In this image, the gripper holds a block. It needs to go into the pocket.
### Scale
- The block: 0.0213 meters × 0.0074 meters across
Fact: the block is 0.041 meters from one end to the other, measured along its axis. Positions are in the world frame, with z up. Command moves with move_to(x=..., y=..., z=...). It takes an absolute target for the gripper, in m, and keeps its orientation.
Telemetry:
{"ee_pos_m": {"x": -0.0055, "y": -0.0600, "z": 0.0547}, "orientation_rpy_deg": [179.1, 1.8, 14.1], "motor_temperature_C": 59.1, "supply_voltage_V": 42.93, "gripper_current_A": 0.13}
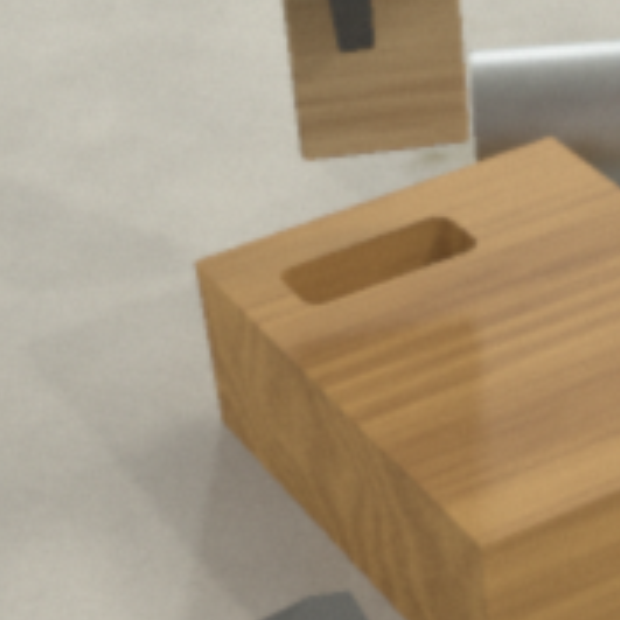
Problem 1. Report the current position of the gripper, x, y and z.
{"x": -0.0055, "y": -0.0600, "z": 0.0547}

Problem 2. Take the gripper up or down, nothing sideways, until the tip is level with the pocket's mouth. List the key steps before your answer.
Now at {"x": -0.0055, "y": -0.0600, "z": 0.0547}
Move by {"x": 0.0000, "y": 0.0000, "z": -0.0122}
x: -0.0055 + 0.0000 = -0.0055
y: -0.0600 + 0.0000 = -0.0600
z: 0.0547 - 0.0122 = 0.0425
Answer: move_to(x=-0.0055, y=-0.0600, z=0.0425)
